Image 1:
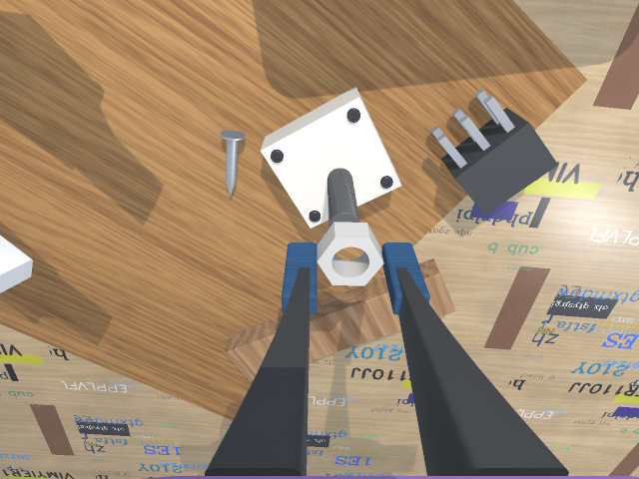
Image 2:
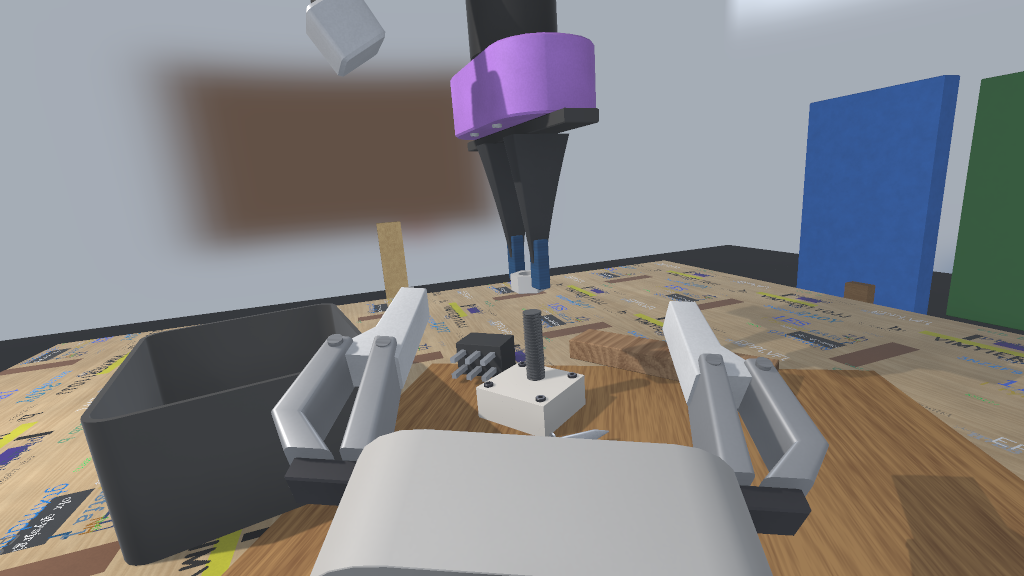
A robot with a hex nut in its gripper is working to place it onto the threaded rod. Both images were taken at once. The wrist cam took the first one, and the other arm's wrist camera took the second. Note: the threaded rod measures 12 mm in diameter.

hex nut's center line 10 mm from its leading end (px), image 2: [528, 273]
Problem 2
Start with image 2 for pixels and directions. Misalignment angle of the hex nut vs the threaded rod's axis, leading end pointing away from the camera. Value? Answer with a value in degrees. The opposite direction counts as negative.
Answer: 0
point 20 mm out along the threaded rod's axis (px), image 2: [529, 279]
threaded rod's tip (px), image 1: [344, 226]
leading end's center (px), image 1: [348, 245]
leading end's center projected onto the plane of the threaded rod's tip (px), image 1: [346, 226]
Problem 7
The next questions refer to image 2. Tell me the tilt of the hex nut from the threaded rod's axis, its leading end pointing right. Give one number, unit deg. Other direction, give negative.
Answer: 0
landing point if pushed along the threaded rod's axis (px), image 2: [531, 311]
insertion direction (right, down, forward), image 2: [0.07, 0.97, 0.22]
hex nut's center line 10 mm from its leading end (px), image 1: [350, 262]
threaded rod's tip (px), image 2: [531, 311]
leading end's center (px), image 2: [529, 289]
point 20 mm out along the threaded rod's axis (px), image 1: [347, 256]
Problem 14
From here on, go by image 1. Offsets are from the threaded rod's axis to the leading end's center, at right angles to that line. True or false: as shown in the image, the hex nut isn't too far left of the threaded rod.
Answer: True
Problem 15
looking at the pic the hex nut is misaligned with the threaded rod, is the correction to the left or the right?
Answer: to the left
